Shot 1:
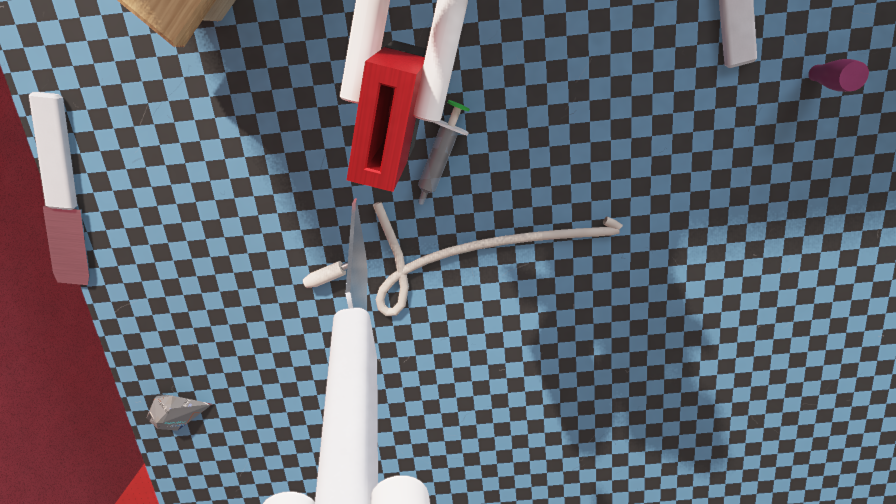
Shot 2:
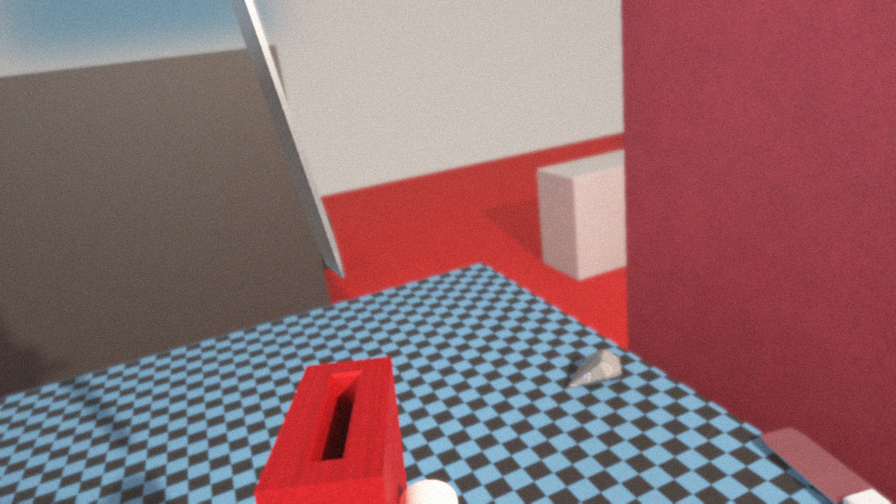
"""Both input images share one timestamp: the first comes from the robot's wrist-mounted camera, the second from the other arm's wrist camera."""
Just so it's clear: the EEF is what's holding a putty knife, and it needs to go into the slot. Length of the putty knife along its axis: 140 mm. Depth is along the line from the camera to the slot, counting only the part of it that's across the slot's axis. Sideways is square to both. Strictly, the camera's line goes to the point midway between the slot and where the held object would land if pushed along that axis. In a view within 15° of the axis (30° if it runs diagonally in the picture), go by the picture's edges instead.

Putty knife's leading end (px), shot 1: (360, 227)
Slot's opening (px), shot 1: (379, 129)
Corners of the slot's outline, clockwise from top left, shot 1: (380, 84), (394, 88), (379, 171), (366, 168)
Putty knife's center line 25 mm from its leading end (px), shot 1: (359, 265)
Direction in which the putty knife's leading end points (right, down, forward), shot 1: [-0.12, -0.51, 0.85]
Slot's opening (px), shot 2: (337, 409)
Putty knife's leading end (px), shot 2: (334, 270)
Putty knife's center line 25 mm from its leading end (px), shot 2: (295, 159)
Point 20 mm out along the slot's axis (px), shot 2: (320, 300)
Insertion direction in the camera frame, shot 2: [0.09, 0.97, 0.23]
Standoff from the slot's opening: 17.9 mm
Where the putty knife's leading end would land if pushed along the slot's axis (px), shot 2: (345, 346)
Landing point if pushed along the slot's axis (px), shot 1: (370, 208)
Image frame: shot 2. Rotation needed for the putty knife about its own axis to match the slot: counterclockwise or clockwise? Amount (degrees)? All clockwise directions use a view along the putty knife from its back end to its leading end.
17.1 degrees clockwise
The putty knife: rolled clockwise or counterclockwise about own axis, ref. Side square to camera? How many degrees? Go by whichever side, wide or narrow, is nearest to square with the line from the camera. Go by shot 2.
6.2 degrees counterclockwise
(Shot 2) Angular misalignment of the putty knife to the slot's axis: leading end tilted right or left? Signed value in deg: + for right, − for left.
10.9
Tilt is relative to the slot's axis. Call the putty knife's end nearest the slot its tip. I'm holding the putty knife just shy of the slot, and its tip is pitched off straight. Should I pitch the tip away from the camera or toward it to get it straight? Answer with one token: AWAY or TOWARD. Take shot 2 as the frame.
AWAY
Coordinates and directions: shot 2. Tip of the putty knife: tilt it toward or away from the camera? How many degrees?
Away, 3.1°
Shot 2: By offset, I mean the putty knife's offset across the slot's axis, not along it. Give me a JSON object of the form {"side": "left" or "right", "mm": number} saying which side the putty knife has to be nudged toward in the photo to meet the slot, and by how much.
{"side": "left", "mm": 3.3}
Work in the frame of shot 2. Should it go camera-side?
Yes.
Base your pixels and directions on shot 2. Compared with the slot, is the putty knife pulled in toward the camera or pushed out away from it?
Pushed out
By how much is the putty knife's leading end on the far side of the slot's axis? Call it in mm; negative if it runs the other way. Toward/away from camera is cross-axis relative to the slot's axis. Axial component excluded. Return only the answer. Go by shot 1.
28.1
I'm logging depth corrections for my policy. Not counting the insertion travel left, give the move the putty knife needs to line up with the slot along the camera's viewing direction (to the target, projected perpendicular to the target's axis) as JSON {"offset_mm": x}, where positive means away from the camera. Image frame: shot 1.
{"offset_mm": -28.1}
